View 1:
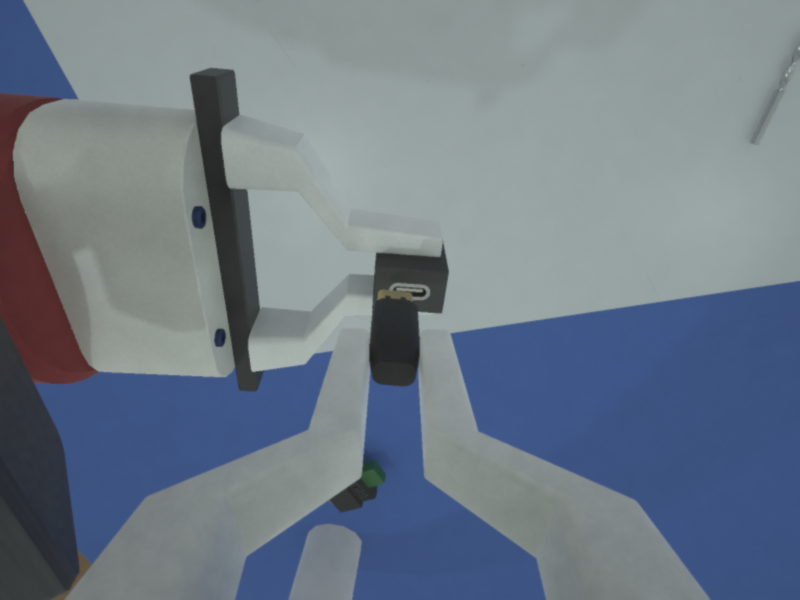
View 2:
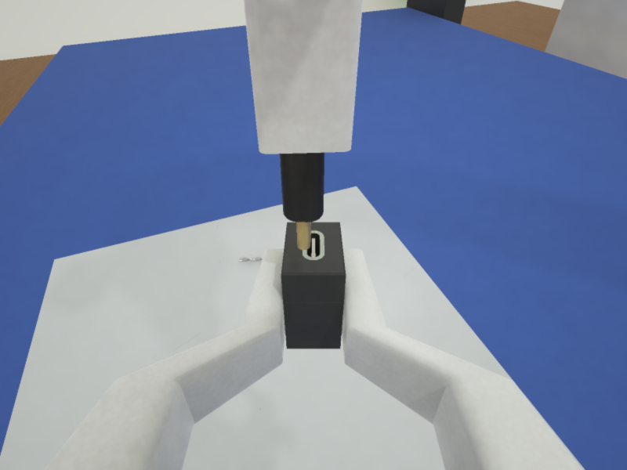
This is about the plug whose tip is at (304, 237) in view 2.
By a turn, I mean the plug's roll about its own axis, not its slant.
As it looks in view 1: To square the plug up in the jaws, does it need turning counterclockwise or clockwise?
Counterclockwise
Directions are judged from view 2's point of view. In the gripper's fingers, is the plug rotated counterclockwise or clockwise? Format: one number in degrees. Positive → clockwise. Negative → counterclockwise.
6
